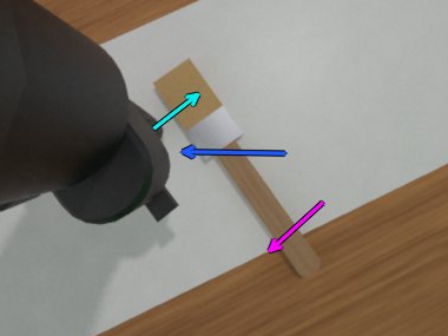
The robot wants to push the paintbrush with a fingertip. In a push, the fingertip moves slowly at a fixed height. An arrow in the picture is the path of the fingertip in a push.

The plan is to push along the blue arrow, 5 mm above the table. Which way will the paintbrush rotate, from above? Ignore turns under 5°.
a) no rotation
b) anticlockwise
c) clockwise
a

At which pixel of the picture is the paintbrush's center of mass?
[230, 154]

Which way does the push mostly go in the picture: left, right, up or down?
left

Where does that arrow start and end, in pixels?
From [284, 153] to [183, 151]
